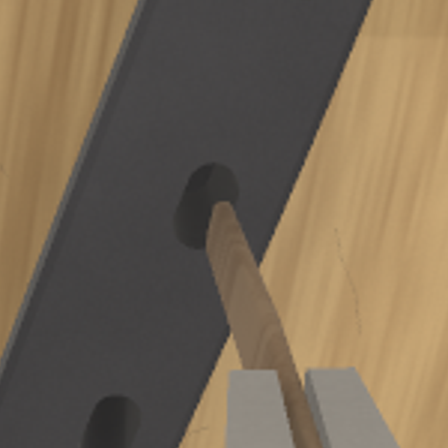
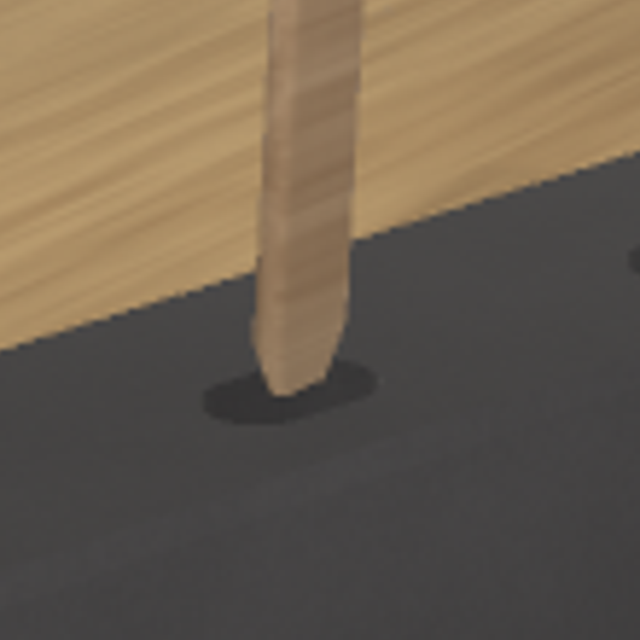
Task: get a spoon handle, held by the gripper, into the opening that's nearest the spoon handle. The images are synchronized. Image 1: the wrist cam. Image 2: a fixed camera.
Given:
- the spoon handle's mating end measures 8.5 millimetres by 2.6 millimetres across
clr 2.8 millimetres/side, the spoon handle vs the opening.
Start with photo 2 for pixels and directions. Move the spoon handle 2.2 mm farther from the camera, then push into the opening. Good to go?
No. Roll the spoon handle 9.1° clockwise, as seen from its back end. Then make that move, and guide it straight in.
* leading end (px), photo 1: (215, 220)
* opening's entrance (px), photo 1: (206, 206)
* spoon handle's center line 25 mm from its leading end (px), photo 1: (236, 276)
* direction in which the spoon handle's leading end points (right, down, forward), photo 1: [-0.05, -0.23, 0.97]
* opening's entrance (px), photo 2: (289, 391)
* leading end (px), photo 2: (297, 383)
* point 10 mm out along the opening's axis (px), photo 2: (292, 257)
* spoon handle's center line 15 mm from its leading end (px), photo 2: (307, 181)
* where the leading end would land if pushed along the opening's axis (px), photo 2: (296, 404)
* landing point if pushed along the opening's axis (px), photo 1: (215, 217)
